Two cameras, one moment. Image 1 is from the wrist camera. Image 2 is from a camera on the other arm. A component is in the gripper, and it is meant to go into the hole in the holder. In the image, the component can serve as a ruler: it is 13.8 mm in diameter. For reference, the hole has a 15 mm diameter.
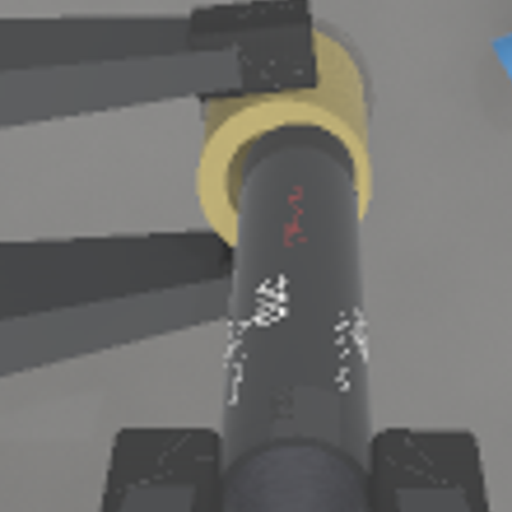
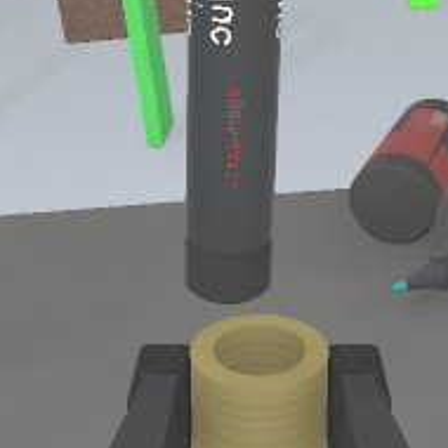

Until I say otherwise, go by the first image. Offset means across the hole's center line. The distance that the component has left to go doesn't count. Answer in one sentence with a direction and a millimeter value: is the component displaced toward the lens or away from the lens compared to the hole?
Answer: It is displaced 5 mm toward the lens.
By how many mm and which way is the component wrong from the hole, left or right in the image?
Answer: 2 mm right
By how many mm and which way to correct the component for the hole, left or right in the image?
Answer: 2 mm left
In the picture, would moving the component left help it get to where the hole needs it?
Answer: Yes
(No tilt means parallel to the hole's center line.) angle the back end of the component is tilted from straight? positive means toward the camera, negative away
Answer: -2°
